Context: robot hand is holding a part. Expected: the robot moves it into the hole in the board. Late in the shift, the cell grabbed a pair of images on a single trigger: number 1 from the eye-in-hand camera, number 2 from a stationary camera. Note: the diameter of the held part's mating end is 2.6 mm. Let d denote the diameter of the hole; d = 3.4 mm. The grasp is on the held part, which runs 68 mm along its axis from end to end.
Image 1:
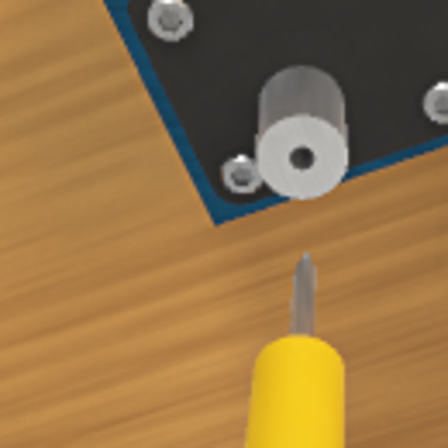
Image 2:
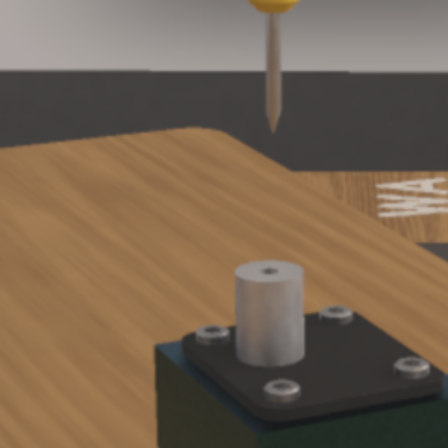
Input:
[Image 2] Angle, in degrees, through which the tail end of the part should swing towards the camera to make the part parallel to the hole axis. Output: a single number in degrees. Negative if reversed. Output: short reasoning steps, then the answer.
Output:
If it were straight, the part would be seen about 76° from end-on
It's seen about 78° from end-on
Its tail end leans 78 - 76 = 2° farther from the camera, so its tip points closer to the camera
Answer: 2
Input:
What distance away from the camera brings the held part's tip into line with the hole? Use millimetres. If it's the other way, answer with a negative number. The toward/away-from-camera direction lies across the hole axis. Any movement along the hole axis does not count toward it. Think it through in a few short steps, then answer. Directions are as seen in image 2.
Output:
Image 2: tip at (273, 132), hole at (269, 271)
Image 1: tip at (306, 253), hole at (302, 158)
Let g be the gap along the axis, d the offset away from image 2's camera, and s the offset to the right in image 2
s ≈ 1.0 mm
In image 2 it looks 24.2 mm out along the axis: 0.95 g + 0.31 d = 24.2
In image 1 it looks 0.3 mm across the axis (right is positive): -1.0 d + 0.05 s = 0.3
Solving: g = 25.6 mm, d = -0.2 mm
Answer: 0.2
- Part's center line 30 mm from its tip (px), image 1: (296, 415)
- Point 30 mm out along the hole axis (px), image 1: (304, 281)
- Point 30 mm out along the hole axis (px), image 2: (267, 107)
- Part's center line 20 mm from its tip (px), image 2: (273, 18)
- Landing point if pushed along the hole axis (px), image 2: (274, 271)
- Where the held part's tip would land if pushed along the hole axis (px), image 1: (304, 151)
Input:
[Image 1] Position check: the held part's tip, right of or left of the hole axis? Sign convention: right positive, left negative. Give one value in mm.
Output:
0.3
